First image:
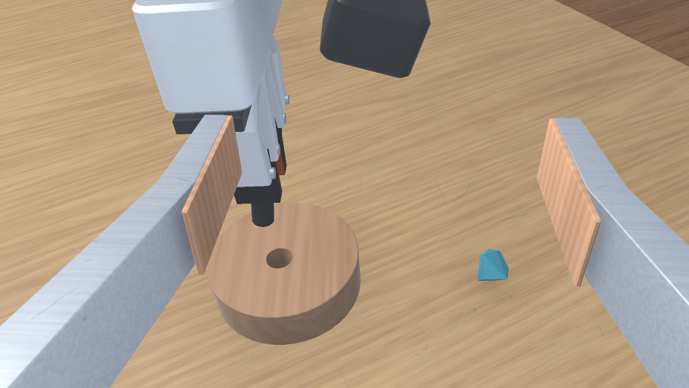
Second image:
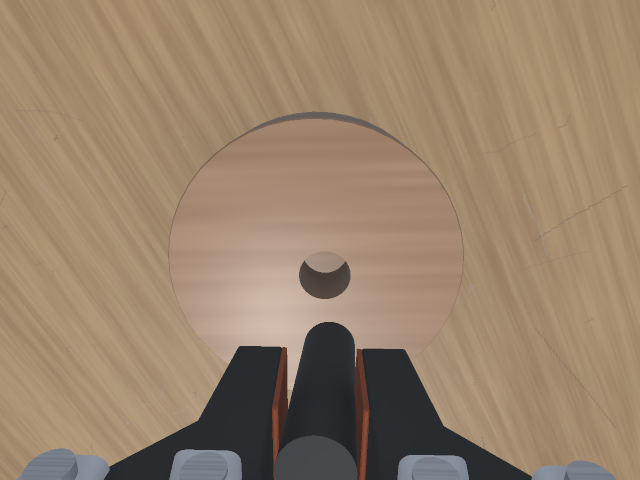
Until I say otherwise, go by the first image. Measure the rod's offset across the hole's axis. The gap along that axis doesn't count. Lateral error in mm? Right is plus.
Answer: -3.5 mm
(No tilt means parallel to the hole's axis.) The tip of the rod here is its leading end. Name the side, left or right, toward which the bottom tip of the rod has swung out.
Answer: left
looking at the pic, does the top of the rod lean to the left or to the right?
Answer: right
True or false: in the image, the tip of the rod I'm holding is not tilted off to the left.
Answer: False
